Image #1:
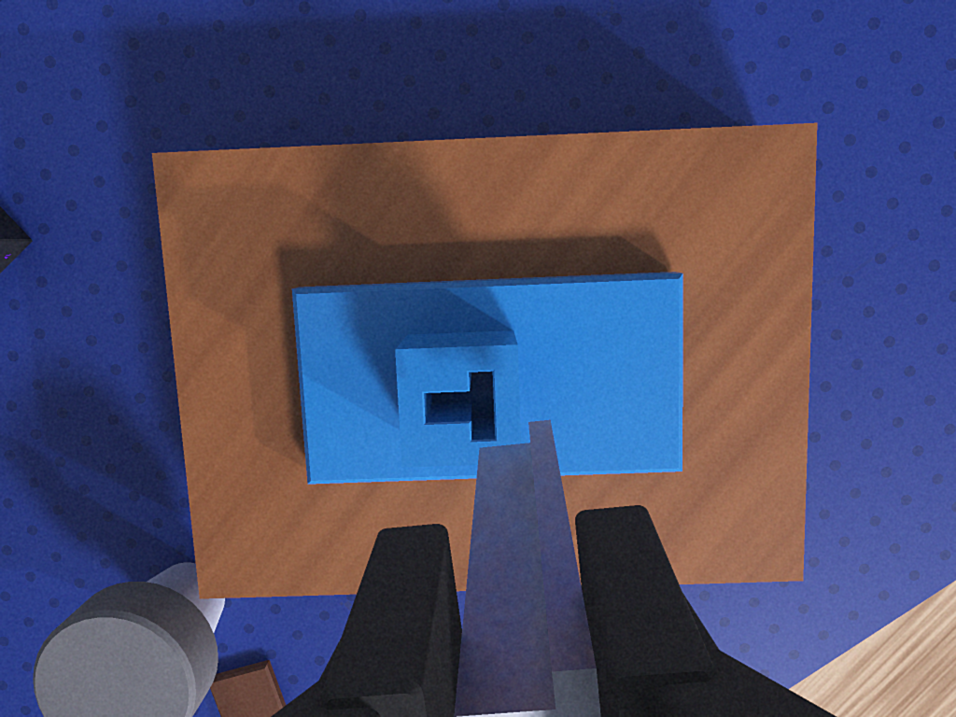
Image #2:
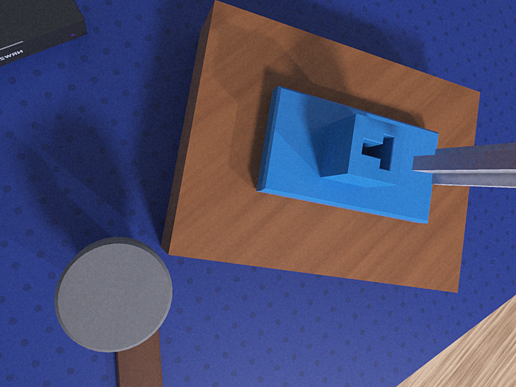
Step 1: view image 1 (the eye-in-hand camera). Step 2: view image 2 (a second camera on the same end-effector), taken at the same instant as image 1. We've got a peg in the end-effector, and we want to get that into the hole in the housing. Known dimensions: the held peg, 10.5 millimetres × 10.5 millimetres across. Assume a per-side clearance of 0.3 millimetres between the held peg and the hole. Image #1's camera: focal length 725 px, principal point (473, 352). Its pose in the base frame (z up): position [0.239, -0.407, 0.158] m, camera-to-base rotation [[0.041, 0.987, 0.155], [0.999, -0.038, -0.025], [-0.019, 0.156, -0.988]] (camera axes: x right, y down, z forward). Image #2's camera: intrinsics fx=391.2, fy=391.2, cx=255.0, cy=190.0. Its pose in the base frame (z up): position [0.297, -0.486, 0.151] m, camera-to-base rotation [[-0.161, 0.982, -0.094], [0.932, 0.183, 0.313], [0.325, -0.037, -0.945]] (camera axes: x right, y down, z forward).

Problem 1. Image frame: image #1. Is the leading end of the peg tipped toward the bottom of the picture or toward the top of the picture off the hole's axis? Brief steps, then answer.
Leading end at (517, 457)
50 mm back along its center line: (528, 705)
If it were straight, that would be at (544, 655)
The difference has a component of 51.9 px toward the bottom of the picture
At about 12.04 px/mm, that's 51.9 / 12.04 = 4.3 mm
Its rear end leans asin(4.3 / 50) = 5° that way, so its leading end points toward the top of the picture
=> Up
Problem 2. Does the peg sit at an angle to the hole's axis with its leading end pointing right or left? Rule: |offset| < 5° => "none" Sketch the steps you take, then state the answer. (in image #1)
Leading end at (517, 457)
50 mm back along its center line: (528, 705)
If it were straight, that would be at (544, 655)
The difference has a component of 15.6 px left
At about 13.15 px/mm, that's 15.6 / 13.15 = 1.2 mm
Its rear end leans asin(1.2 / 50) = 1° that way, so its leading end points right
=> none
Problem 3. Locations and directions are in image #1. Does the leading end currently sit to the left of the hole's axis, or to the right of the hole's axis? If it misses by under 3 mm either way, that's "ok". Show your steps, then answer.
Leading end at (517, 457), hole at (459, 407)
Gap along the axis ≈ 13.3 mm
Pushed straight in, it lands at (514, 433)
Its miss has a component of 55.0 px right
Scale that way ≈ 6.19 px/mm
Offset = 55.0 / 6.19 = 8.9 mm
=> Right
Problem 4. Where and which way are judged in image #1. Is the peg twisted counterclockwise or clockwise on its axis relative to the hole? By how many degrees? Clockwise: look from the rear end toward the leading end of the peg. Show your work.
Across its leading end, its midline runs from (481, 461) to (554, 454)
Matched to the hole, that would run from (480, 458) to (554, 457)
So it's rolled about 4° counterclockwise
=> Counterclockwise, 4°
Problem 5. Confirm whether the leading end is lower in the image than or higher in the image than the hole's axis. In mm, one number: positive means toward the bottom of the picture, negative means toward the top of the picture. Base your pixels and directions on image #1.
4.3
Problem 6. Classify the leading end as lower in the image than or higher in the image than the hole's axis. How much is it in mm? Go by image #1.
Lower, 4.3 mm
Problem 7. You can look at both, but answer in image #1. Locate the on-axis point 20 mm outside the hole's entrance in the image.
(453, 441)
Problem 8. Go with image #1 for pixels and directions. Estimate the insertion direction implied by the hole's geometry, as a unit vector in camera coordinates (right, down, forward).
[0.02, -0.16, 0.99]
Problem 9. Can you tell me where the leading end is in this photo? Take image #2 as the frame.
(427, 165)
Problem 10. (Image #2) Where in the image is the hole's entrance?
(377, 149)
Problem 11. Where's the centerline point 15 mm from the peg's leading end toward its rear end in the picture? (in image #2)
(468, 164)
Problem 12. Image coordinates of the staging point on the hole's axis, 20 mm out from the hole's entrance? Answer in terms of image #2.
(422, 140)
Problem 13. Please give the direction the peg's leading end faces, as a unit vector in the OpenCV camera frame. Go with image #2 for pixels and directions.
[-0.28, -0.04, 0.96]
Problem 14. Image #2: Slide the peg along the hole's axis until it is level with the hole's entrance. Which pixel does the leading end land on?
(397, 169)
